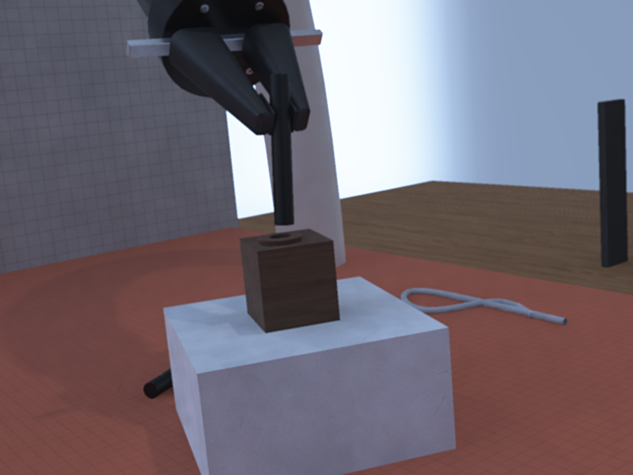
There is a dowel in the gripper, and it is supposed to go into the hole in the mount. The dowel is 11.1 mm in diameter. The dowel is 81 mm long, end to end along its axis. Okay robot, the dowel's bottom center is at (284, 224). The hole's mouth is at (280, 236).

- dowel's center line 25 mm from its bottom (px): (282, 178)
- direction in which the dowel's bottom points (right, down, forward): [0.03, 0.99, 0.16]
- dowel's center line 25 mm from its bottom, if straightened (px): (279, 179)
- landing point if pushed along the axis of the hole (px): (285, 232)
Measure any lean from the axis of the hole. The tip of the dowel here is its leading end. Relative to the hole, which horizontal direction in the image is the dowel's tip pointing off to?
Left
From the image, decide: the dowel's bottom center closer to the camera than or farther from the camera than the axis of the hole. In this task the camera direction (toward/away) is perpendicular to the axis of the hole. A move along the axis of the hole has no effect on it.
farther
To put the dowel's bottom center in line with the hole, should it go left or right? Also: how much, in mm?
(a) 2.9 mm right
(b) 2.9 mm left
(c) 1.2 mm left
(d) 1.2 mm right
b
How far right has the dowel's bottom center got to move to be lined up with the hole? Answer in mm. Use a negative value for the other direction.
-2.9
